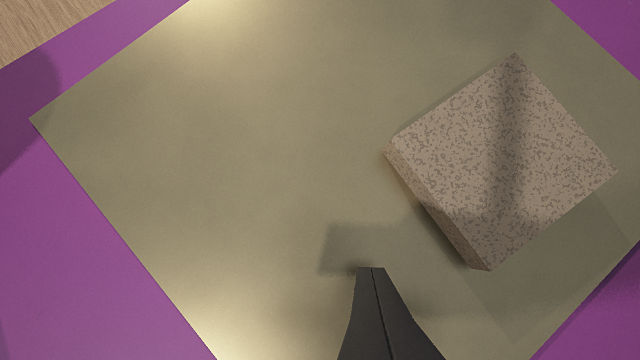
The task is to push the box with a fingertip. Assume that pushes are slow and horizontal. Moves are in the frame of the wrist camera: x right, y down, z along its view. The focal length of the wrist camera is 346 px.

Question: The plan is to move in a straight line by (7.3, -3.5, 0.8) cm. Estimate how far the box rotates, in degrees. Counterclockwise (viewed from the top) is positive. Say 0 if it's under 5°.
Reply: 25

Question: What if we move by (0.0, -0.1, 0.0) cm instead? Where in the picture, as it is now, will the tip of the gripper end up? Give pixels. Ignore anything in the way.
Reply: (369, 270)
